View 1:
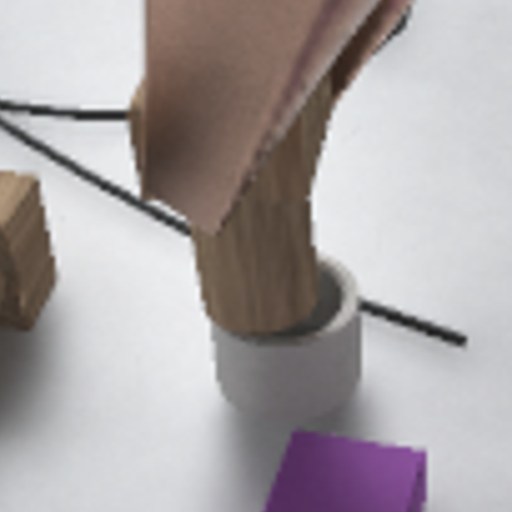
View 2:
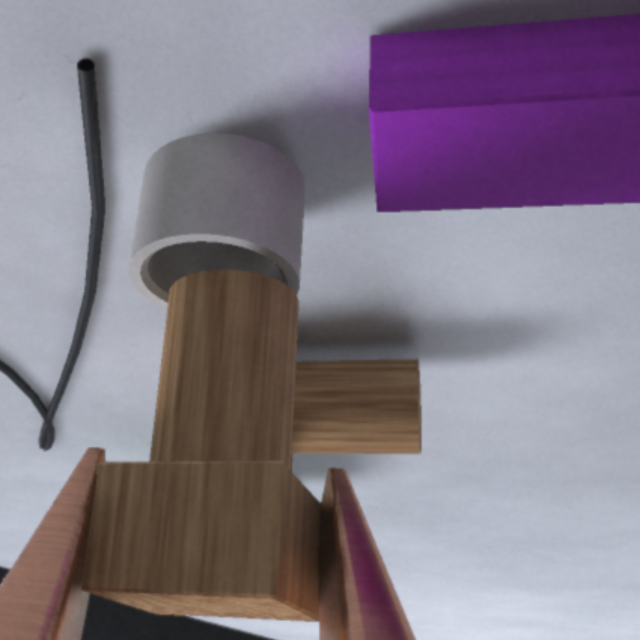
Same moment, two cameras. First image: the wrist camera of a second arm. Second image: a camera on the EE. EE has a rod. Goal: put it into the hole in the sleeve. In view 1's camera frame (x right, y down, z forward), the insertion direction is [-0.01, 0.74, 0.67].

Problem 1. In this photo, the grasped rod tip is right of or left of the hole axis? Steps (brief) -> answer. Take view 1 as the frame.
Tip at [261, 295], hole at [283, 295]
Gap along the axis ≈ 1.9 mm
Pushed straight in, it lands at [261, 302]
Its miss has a component of 22.0 px left
Scale that way ≈ 5.12 px/mm
Offset = 22.0 / 5.12 = 4.3 mm
Answer: left

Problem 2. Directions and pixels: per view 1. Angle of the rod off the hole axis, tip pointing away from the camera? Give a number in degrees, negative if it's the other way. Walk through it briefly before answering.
If it were straight, the rod would be seen about 50° from end-on
It's seen about 51° from end-on
Its rear end leans 51 - 50 = 1° farther from the camera, so its tip points closer to the camera
Answer: -1

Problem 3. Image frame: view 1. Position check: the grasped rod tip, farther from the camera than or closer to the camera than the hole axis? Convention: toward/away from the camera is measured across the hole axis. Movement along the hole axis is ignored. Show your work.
View 1: tip at [261, 295], hole at [283, 295]
View 2: tip at [233, 300], hole at [213, 281]
Let g be the gap along the axis, d the offset away from view 1's camera, and s the offset to the right in view 1
s ≈ -4.3 mm
In view 1 it looks 0.3 mm out along the axis: 0.76 g + 0.65 d + 0.01 s = 0.3
In view 2 it looks 3.9 mm across the axis (right is positive): -0.82 d - 0.57 s = 3.9
Solving: g = 2.0 mm, d = -1.8 mm
Answer: closer

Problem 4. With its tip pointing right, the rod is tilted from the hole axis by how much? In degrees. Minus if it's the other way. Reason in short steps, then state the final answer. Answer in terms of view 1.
Tip at [261, 295]
20 mm back along its center line: [249, 212]
If it were straight, that would be at [254, 213]
The difference has a component of 5.0 px left
At about 5.41 px/mm, that's 5.0 / 5.41 = 0.9 mm
Its rear end leans asin(0.9 / 20) = 3° that way, so its tip points right
Answer: 3
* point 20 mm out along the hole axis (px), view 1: [277, 213]
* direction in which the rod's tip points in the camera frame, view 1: [0.04, 0.75, 0.66]
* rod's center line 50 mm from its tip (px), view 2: [208, 595]
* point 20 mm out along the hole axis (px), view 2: [202, 387]
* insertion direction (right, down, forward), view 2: [0.09, -0.89, 0.44]
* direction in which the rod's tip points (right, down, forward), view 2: [0.08, -0.91, 0.40]
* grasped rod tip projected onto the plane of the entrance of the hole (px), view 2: [234, 290]
